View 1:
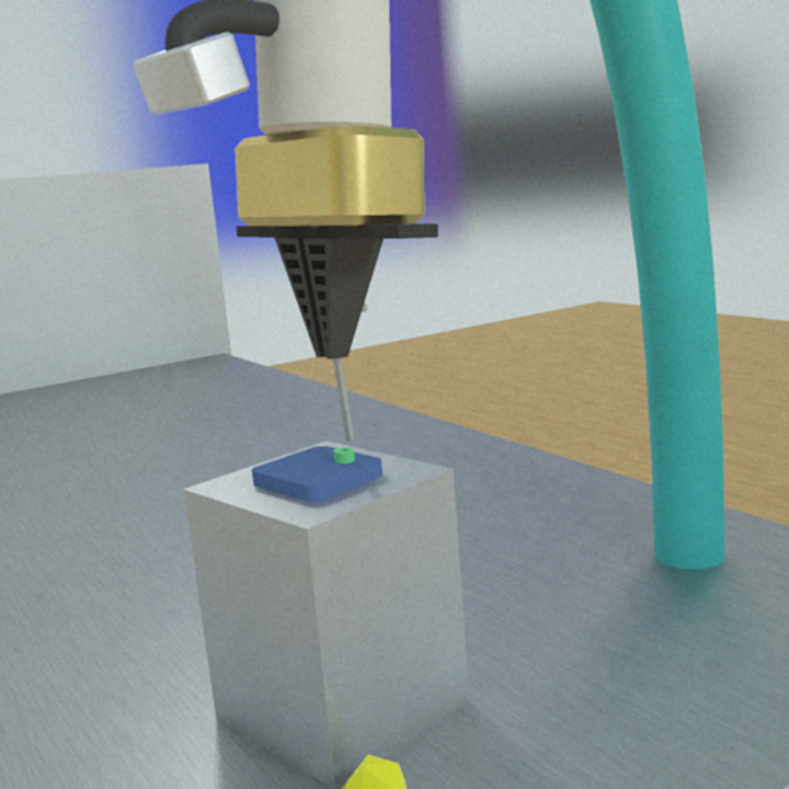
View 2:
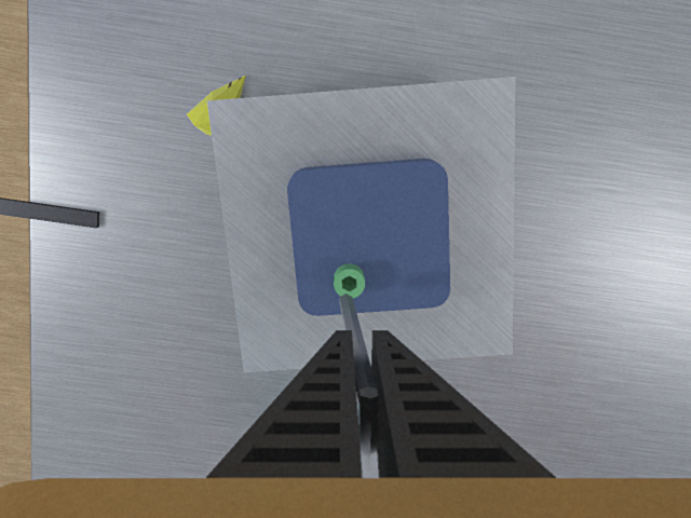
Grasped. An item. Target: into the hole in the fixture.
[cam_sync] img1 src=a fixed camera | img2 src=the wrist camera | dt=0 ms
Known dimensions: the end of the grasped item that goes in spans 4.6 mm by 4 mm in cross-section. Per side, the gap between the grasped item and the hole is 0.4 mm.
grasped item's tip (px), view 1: (350, 440)
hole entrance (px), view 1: (343, 450)
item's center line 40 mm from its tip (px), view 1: (337, 362)
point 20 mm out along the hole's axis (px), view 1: (339, 411)
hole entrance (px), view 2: (349, 284)
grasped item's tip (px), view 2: (345, 300)
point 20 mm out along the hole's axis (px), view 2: (350, 307)
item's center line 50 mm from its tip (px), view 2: (362, 372)
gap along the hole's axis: 4.5 mm
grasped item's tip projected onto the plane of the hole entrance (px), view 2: (345, 295)
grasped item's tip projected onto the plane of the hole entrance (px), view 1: (351, 448)
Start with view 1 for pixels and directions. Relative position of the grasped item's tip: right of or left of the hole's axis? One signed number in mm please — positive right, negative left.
3.7
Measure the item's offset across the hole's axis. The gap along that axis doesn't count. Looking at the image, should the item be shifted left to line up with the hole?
Yes
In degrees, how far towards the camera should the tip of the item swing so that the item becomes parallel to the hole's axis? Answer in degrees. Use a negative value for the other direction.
-2
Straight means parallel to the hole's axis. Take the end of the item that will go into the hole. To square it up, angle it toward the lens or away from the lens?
Away from the lens
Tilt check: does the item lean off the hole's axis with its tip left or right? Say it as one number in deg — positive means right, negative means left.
4
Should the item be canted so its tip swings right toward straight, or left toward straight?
Left
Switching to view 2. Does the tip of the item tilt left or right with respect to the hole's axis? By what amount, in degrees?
left, 4°
